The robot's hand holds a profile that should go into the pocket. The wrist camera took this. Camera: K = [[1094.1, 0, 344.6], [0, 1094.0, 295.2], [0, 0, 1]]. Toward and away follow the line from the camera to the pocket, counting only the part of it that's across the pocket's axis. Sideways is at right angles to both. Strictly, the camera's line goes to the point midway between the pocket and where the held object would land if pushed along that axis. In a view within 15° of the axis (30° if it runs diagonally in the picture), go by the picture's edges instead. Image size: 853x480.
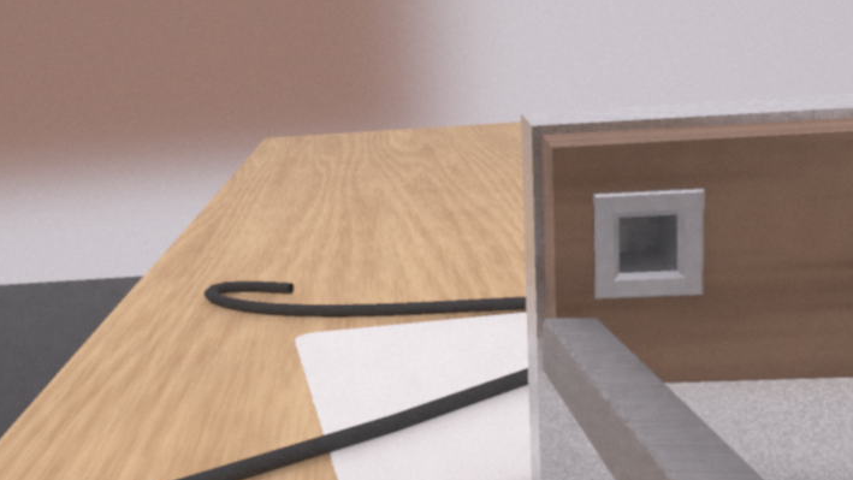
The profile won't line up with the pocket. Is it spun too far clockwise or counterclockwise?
It's spun 3° too far clockwise.

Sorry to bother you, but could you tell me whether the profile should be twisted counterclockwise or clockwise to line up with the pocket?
Counterclockwise

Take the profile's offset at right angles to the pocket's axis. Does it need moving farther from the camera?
No.

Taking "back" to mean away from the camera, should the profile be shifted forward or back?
forward

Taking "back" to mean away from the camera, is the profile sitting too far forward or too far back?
too far back

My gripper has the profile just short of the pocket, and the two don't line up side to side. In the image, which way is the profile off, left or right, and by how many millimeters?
Left, 21 mm

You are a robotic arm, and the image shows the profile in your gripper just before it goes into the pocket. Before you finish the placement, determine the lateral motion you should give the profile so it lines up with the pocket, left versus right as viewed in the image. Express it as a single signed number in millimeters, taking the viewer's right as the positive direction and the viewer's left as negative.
+21 mm

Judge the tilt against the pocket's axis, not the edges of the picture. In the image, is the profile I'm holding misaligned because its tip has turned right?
No

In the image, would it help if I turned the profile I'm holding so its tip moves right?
Yes
